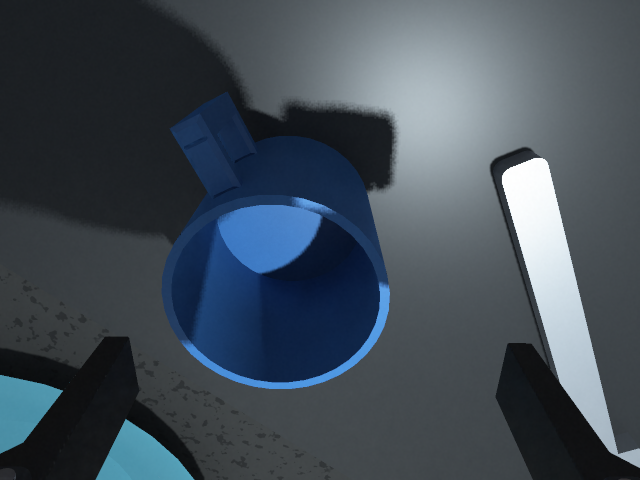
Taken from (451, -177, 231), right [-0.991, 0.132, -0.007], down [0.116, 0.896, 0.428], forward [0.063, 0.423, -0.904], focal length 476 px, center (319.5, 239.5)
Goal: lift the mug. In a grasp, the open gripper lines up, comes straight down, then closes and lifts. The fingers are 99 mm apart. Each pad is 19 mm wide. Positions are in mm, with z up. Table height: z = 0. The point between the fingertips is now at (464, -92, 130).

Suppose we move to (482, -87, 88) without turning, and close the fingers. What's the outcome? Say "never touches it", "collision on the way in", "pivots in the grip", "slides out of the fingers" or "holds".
never touches it
